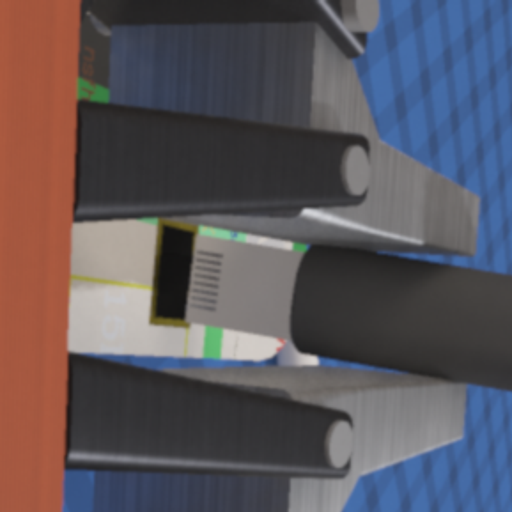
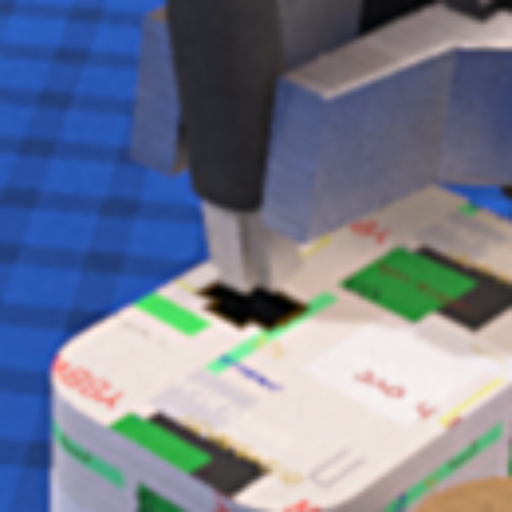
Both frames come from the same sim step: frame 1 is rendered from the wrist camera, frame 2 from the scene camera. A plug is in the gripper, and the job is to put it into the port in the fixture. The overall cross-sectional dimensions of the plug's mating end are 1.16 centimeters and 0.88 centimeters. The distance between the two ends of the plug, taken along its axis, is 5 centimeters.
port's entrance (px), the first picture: [174, 273]
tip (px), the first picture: [200, 278]
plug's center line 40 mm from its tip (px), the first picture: [493, 330]
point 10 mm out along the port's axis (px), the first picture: [240, 280]
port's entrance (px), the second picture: [252, 300]
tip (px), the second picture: [257, 267]
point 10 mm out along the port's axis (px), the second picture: [256, 241]
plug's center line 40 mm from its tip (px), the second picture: [225, 32]
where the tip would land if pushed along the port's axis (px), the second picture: [255, 295]
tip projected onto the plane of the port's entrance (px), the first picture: [169, 275]

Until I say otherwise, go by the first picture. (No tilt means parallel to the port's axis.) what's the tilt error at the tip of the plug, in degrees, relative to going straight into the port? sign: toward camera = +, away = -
+9°

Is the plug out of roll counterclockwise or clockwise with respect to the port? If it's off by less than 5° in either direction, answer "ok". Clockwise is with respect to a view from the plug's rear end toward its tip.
ok

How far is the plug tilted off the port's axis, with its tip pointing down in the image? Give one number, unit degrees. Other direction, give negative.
-4

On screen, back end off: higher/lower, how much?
Lower, 4°

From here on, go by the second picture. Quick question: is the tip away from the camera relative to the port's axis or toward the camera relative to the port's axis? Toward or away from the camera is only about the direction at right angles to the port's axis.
away
